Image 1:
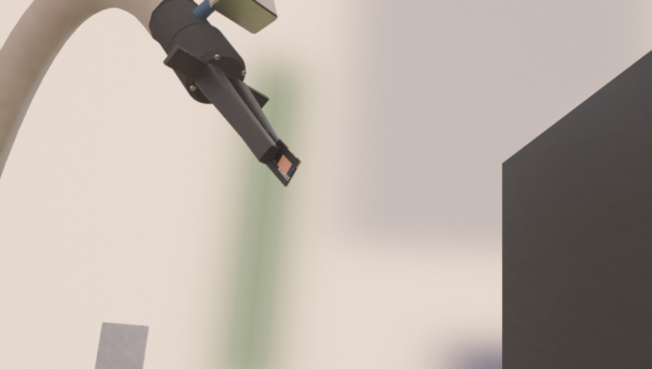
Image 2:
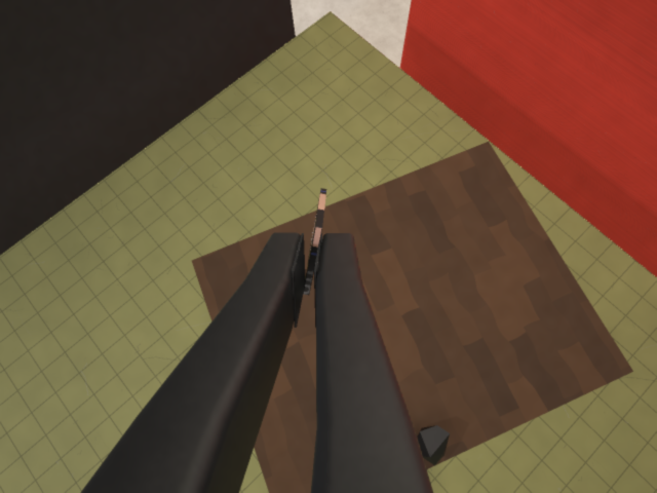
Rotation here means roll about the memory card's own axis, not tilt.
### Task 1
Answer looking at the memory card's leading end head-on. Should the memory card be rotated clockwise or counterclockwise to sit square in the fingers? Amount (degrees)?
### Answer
11 degrees clockwise
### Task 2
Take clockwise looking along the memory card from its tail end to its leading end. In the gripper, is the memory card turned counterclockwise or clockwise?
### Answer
Clockwise
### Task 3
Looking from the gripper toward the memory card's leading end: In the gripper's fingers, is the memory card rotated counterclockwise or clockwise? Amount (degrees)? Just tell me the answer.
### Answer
11 degrees clockwise
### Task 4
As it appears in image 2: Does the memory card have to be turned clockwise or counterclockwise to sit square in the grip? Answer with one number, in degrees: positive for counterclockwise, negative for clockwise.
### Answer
11
